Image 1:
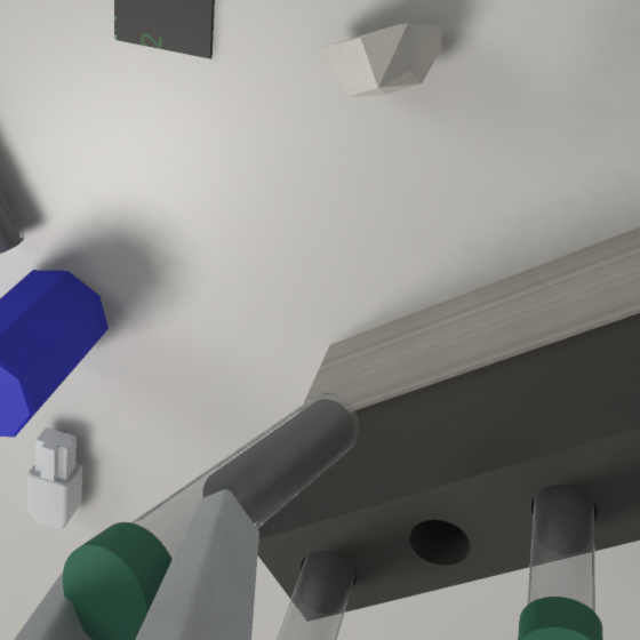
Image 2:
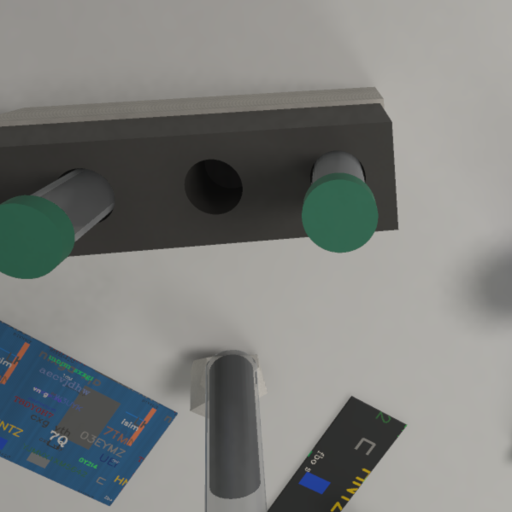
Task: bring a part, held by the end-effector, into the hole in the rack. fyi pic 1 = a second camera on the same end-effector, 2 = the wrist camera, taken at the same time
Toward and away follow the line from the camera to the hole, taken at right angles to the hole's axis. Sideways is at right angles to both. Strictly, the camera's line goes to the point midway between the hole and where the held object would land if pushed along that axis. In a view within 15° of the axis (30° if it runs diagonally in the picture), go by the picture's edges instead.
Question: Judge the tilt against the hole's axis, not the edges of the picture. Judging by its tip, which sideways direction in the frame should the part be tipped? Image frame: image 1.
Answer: Left

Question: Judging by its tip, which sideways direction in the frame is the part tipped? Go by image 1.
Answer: Right

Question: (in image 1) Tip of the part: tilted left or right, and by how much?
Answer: Right by 17°

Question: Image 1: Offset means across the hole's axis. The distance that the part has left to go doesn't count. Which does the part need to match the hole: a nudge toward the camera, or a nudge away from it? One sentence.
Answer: It needs a nudge away from the camera.

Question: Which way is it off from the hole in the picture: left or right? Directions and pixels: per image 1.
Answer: Left

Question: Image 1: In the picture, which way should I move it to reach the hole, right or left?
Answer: right

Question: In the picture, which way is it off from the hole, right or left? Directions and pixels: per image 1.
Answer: left

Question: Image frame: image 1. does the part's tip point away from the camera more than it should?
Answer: yes

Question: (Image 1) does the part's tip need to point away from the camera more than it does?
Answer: no
